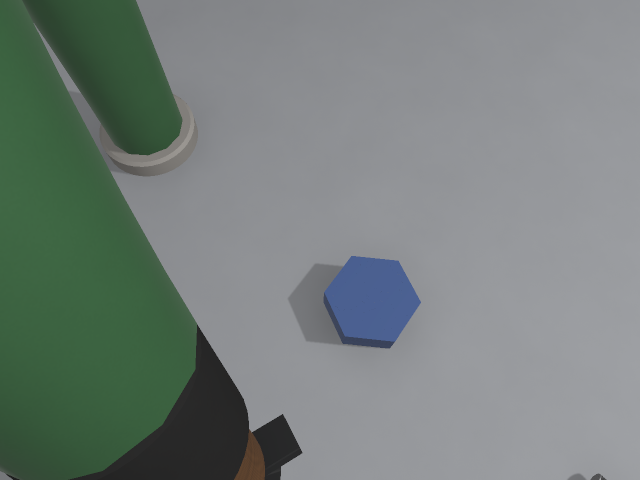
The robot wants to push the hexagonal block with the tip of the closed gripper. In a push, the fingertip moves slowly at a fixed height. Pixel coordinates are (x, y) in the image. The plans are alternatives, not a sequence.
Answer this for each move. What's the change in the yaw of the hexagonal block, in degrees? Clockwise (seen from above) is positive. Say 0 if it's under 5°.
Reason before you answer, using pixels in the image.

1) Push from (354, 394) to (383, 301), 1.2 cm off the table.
Center of mass: (370, 302)
Looking along the push, its line passes 1.0 cm right of the center of mass.
Pushing on the right turns it counterclockwise.
Answer: -46

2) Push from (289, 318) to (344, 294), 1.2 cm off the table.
Center of mass: (370, 302)
Looking along the push, its line passes 1.5 cm left of the center of mass.
Pushing on the left turns it clockwise.
Answer: 25

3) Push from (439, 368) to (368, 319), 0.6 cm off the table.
Center of mass: (370, 302)
Looking along the push, its line passes 1.0 cm left of the center of mass.
Pushing on the left turns it clockwise.
Answer: 24
